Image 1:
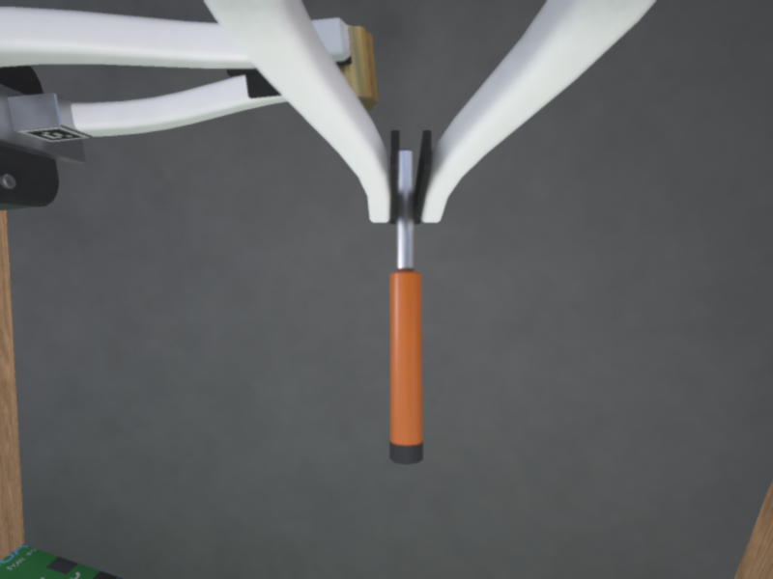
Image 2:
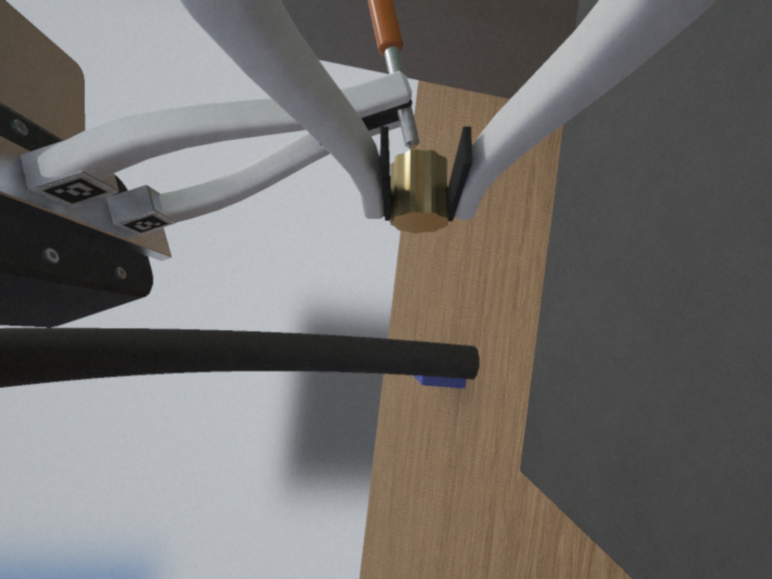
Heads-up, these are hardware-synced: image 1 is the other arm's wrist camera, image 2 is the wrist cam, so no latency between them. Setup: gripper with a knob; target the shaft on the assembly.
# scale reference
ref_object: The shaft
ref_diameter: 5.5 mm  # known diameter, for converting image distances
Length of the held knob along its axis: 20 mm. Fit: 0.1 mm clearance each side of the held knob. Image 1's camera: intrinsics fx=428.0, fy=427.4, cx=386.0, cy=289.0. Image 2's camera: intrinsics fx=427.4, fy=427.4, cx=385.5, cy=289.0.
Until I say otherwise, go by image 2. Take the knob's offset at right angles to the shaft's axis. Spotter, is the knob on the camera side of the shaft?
Yes
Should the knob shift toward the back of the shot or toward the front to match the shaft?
Toward the back
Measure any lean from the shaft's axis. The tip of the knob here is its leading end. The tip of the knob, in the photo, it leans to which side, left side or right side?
right
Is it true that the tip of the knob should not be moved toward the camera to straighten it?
No
